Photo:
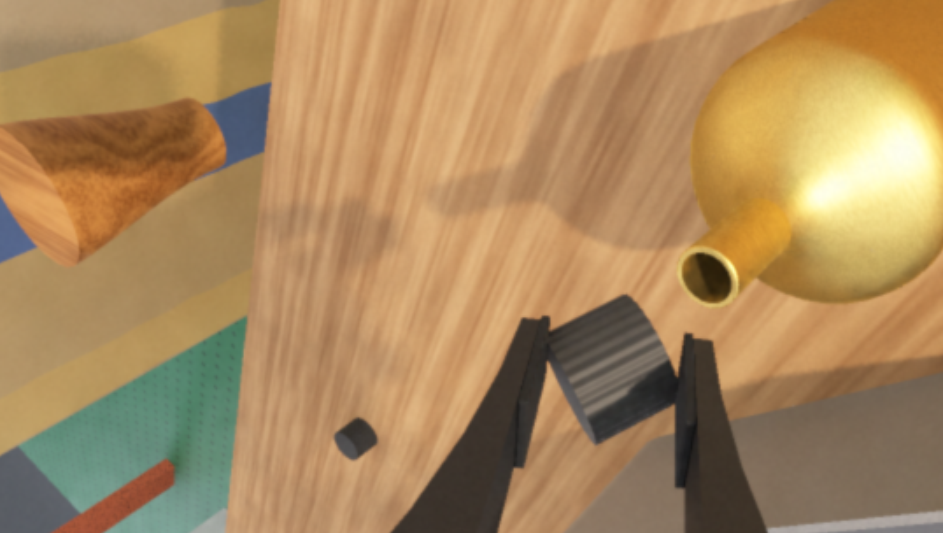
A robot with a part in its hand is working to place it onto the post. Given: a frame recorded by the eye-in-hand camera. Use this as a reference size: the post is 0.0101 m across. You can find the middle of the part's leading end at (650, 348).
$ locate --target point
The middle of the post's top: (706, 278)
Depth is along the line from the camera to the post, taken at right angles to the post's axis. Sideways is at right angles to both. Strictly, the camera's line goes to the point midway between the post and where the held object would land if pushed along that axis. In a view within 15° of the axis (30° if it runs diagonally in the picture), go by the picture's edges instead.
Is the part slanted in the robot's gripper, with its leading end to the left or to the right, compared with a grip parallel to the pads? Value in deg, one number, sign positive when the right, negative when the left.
55
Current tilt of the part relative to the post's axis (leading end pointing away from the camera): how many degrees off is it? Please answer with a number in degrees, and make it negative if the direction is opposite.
-32
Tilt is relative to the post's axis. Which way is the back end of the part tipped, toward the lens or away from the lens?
Away from the lens
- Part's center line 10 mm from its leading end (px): (584, 382)
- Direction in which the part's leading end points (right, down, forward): [0.88, -0.44, 0.16]
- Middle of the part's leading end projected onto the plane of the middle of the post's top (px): (713, 288)
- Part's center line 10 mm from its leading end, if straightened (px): (608, 388)
